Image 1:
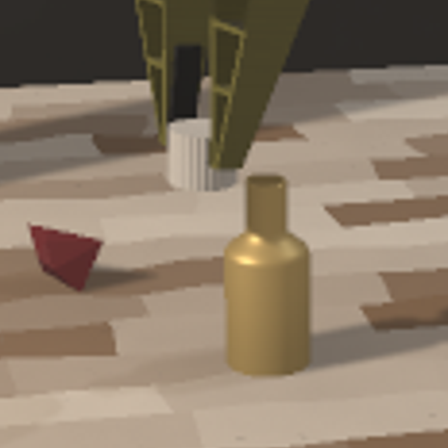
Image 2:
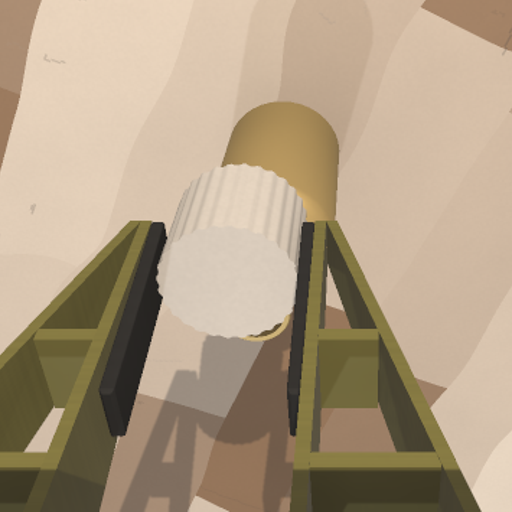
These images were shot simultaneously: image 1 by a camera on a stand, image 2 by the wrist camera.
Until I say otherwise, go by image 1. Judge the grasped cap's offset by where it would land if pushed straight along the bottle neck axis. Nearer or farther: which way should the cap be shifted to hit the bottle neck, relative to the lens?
Farther

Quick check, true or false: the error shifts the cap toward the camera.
True

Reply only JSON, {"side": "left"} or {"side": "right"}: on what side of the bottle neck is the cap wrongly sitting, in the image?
{"side": "left"}

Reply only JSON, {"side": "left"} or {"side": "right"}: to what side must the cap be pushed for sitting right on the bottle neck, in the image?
{"side": "right"}

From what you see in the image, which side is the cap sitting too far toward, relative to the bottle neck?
The left

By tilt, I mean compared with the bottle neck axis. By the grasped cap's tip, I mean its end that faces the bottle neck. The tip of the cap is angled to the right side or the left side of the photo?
It is angled to the left side.

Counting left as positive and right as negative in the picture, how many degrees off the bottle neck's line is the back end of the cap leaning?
-2°
